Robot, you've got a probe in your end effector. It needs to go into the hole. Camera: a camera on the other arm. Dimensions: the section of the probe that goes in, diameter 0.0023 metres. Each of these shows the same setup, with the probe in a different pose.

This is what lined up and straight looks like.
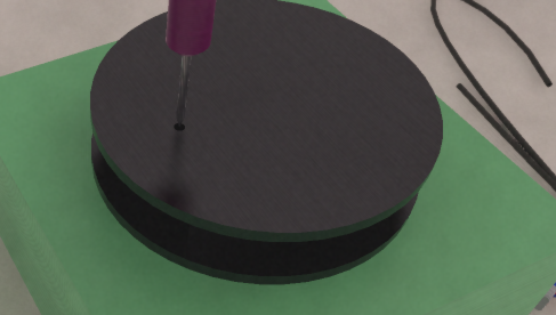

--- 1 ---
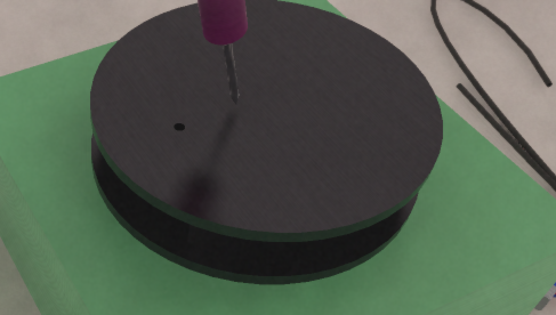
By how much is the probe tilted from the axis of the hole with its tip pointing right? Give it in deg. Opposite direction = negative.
+13
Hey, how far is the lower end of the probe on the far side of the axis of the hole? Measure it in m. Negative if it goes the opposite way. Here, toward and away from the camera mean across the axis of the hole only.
+0.0106
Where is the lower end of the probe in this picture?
(236, 104)
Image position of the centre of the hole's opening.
(179, 127)

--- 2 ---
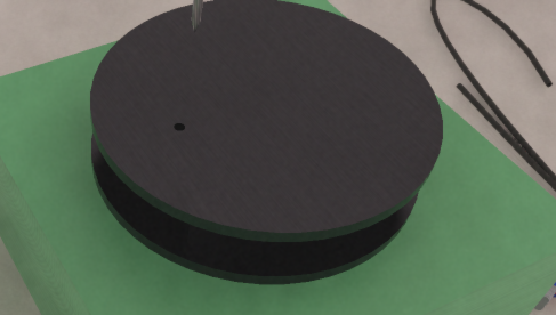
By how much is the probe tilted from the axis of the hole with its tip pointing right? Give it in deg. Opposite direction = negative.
0
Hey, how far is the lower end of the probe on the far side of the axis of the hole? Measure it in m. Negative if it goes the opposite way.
+0.0017
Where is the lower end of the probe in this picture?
(194, 31)
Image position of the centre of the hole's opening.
(179, 127)

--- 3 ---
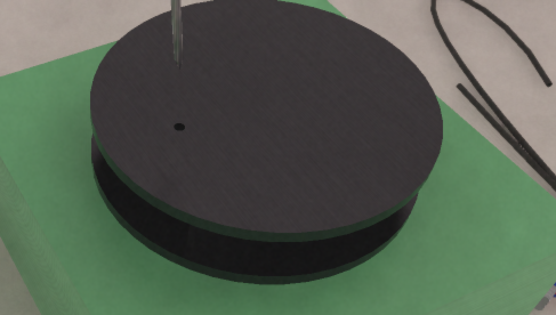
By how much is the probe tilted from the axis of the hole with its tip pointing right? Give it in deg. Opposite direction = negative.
+7
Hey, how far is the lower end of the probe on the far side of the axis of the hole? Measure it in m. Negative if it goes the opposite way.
-0.0005
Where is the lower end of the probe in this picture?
(179, 68)
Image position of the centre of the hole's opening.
(179, 127)

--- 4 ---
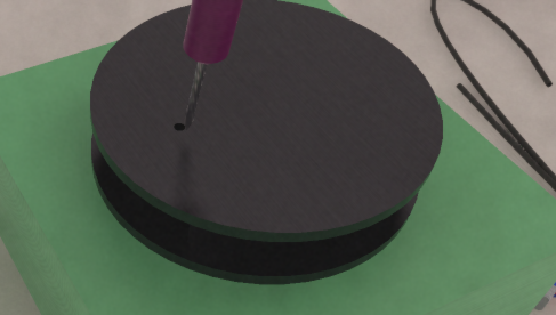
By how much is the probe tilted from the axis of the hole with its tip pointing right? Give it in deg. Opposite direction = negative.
-5
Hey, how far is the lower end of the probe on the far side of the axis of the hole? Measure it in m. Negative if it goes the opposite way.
-0.0041
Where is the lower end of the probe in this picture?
(186, 130)
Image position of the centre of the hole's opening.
(179, 127)

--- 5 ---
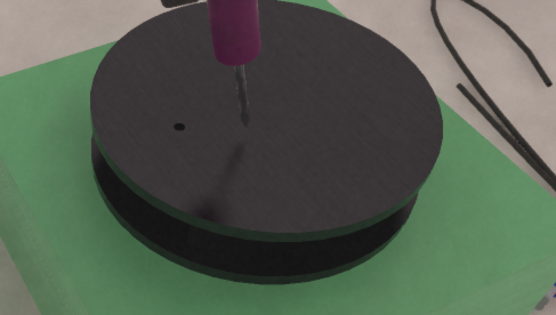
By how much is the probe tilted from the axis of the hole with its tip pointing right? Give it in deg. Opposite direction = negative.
+12
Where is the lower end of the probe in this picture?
(246, 127)
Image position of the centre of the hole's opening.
(179, 127)

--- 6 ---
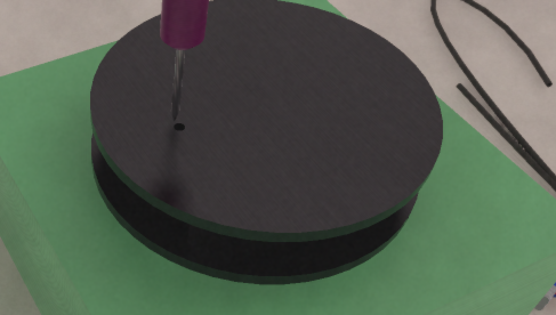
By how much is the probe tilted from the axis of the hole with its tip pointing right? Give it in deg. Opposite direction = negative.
0
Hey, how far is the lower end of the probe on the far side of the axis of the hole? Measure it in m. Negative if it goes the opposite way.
+0.0017
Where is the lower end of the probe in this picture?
(174, 120)
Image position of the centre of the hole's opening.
(179, 127)

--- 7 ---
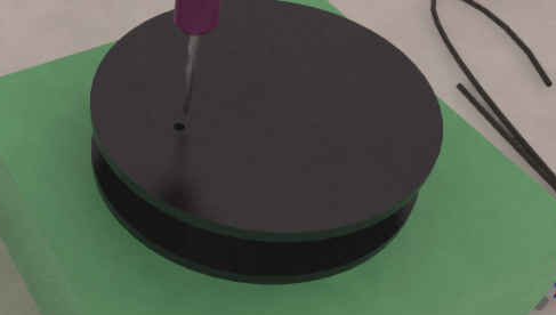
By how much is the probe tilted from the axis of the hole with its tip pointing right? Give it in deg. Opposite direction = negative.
0
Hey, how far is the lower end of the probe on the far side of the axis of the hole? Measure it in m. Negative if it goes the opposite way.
+0.0014
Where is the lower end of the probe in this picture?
(185, 115)
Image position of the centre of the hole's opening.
(179, 127)
